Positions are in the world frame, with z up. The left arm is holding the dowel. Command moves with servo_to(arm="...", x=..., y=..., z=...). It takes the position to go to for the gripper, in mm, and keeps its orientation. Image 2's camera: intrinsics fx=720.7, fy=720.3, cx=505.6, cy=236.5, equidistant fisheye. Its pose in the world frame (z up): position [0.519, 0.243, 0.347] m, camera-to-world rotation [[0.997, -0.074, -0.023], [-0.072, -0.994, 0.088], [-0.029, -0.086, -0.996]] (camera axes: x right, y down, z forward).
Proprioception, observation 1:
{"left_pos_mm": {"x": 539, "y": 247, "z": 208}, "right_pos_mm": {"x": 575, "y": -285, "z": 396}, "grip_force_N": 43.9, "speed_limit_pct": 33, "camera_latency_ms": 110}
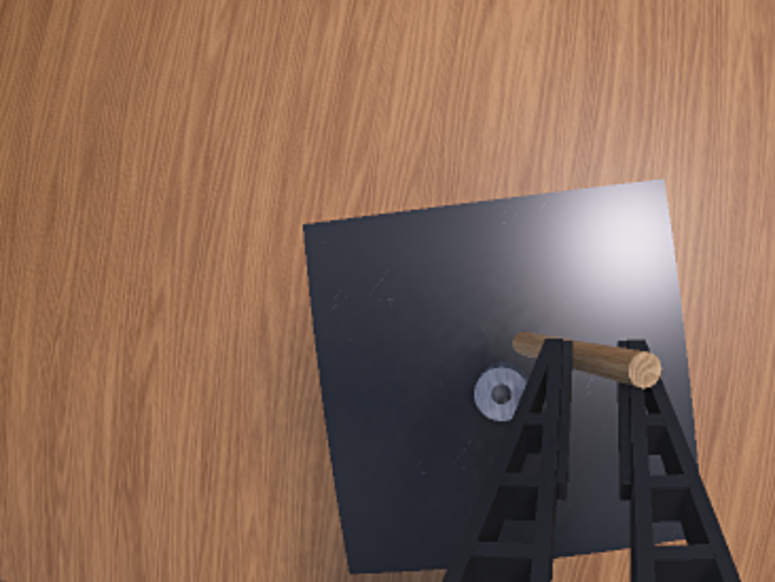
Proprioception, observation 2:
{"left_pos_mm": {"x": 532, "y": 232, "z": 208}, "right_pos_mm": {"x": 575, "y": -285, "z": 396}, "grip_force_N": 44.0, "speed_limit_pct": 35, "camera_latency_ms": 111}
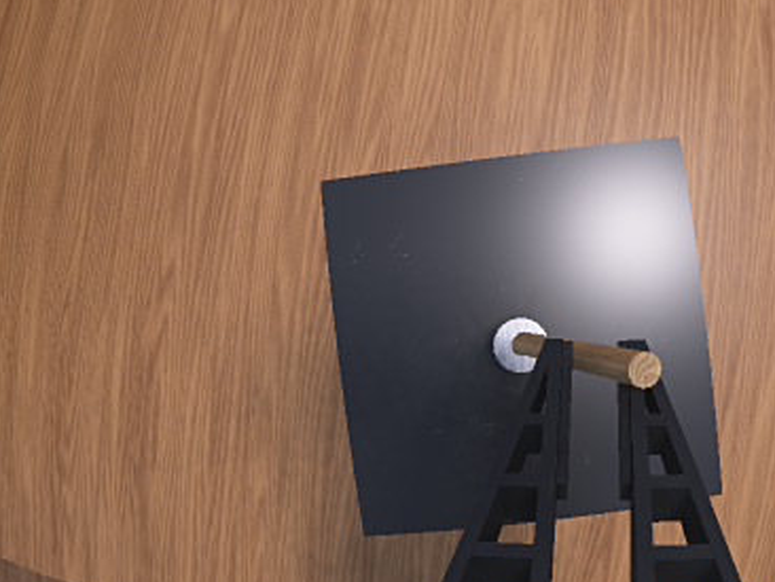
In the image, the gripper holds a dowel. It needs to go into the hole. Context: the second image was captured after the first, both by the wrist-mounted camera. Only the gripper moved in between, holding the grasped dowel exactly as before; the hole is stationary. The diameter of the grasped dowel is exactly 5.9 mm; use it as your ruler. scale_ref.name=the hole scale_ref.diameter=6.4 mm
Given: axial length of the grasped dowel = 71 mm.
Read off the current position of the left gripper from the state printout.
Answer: {"x": 532, "y": 232, "z": 208}

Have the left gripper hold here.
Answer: servo_to(arm="left", x=532, y=232, z=208)
